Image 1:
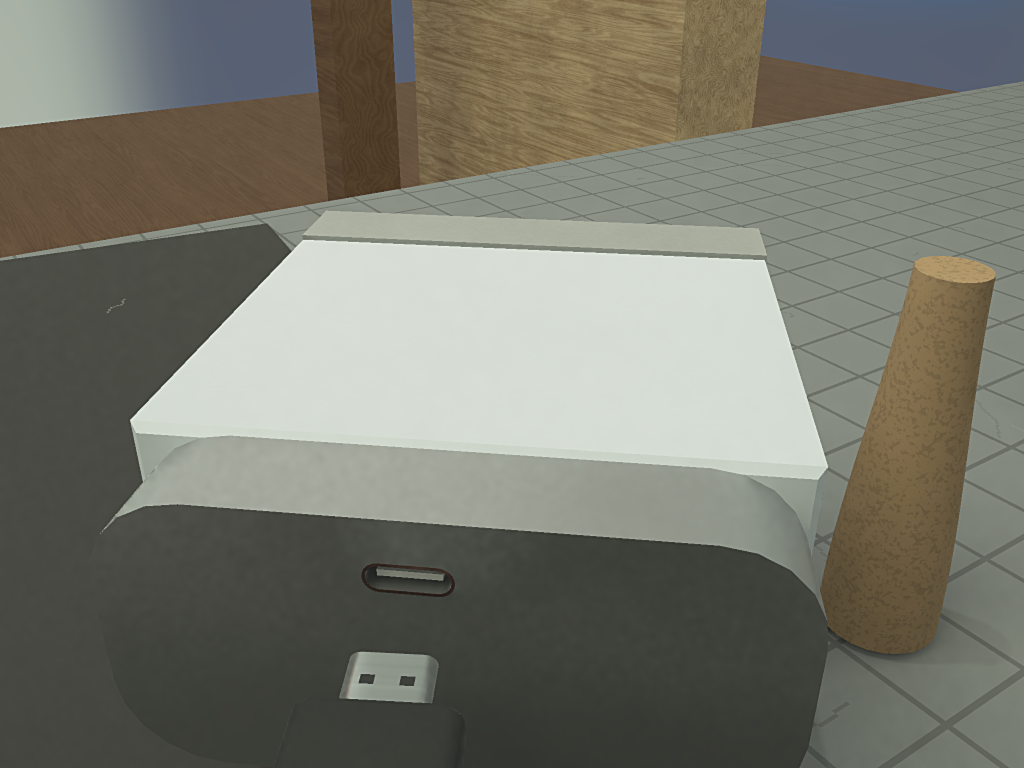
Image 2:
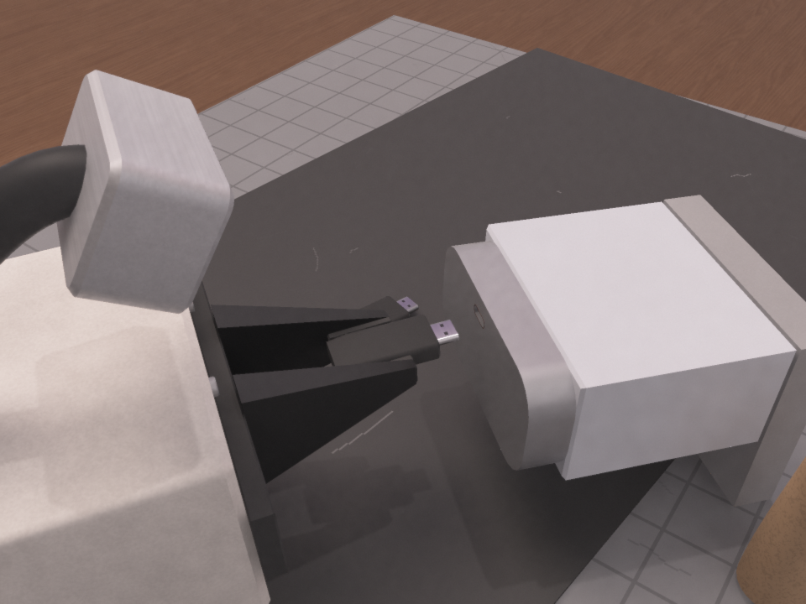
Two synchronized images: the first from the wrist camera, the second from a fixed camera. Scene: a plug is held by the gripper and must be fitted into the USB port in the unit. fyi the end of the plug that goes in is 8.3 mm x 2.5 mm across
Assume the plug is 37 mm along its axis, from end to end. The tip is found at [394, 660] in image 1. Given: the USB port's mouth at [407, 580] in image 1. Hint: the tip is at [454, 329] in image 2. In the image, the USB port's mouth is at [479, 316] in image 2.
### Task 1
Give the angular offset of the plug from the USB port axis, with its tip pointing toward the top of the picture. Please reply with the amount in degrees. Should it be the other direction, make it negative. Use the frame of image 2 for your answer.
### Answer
6

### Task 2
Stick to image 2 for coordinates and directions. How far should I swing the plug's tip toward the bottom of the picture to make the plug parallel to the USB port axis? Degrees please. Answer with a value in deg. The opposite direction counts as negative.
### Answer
6

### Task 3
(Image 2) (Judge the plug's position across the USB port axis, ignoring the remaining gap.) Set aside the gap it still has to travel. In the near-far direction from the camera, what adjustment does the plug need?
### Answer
Move it nearer the camera.

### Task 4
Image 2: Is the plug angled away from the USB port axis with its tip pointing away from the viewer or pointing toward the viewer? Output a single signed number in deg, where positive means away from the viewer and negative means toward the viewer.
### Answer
-1

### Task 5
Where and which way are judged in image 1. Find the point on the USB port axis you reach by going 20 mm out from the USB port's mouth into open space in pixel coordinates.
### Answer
[352, 740]

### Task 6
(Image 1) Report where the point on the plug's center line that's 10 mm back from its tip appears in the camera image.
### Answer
[373, 753]

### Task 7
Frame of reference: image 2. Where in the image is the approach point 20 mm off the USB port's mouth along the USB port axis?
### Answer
[412, 326]

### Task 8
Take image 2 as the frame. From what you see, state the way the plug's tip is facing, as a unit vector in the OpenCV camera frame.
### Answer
[0.95, -0.24, 0.19]

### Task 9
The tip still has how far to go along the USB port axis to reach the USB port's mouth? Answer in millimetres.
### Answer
7.3 mm

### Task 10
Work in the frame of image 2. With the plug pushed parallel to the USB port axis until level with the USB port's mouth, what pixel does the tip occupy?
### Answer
[478, 326]

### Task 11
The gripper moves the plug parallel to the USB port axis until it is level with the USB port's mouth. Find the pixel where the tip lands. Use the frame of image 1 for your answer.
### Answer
[411, 608]

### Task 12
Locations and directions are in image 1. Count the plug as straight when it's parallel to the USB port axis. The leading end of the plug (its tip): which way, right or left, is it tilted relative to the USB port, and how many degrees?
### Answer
Left, 4°

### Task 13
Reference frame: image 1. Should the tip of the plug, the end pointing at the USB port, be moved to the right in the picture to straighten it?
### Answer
Yes
